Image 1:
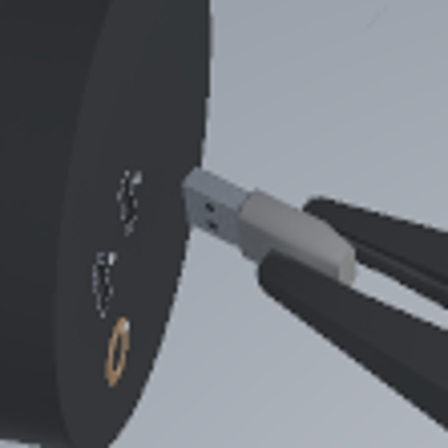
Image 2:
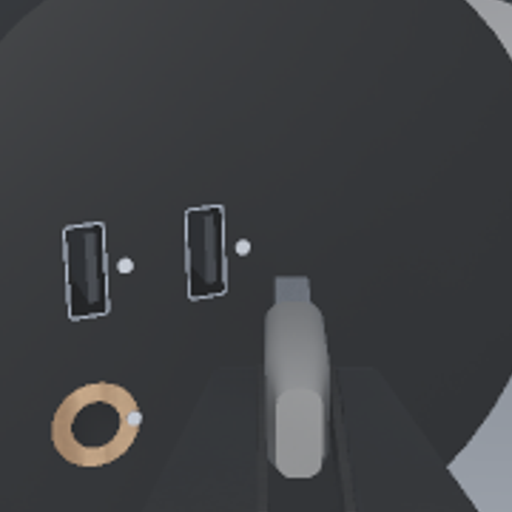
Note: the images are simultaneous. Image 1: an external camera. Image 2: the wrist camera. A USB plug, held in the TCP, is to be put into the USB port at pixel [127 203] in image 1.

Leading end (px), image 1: (191, 194)
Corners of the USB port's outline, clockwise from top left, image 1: (127, 171), (135, 211), (128, 235), (119, 195)
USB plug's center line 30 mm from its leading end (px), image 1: (336, 266)
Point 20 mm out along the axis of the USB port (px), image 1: (241, 222)
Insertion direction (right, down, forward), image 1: [-0.98, -0.15, 0.16]
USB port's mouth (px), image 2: (205, 252)
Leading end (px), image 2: (290, 319)
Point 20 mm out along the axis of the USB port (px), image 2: (255, 306)
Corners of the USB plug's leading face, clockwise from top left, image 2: (274, 276), (308, 276), (307, 362), (273, 362)
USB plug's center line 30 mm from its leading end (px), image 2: (298, 424)
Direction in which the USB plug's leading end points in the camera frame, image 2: [0.00, -0.19, 0.98]
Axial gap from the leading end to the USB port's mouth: 8 mm
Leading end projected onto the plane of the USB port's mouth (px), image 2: (269, 297)
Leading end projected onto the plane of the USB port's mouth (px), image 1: (146, 187)

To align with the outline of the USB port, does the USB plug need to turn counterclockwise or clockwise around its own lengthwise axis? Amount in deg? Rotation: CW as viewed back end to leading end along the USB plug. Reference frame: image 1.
Counterclockwise, 2°

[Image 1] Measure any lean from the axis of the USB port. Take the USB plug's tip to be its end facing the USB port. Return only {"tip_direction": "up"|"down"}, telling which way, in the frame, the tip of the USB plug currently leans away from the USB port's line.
{"tip_direction": "up"}

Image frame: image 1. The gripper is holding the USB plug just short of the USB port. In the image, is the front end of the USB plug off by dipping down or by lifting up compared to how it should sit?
up

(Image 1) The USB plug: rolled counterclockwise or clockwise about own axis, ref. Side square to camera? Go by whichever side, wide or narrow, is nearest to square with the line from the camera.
Clockwise

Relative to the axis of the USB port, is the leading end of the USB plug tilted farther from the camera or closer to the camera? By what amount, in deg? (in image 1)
Farther, 12°

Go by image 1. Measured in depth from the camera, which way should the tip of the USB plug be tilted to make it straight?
Toward the camera

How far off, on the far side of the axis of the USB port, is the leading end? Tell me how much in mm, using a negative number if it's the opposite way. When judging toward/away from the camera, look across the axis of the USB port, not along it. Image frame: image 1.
+12

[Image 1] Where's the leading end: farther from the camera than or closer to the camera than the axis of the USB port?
Farther

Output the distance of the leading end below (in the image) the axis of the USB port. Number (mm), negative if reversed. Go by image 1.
-3

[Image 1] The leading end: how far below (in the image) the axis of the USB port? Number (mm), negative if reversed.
-3
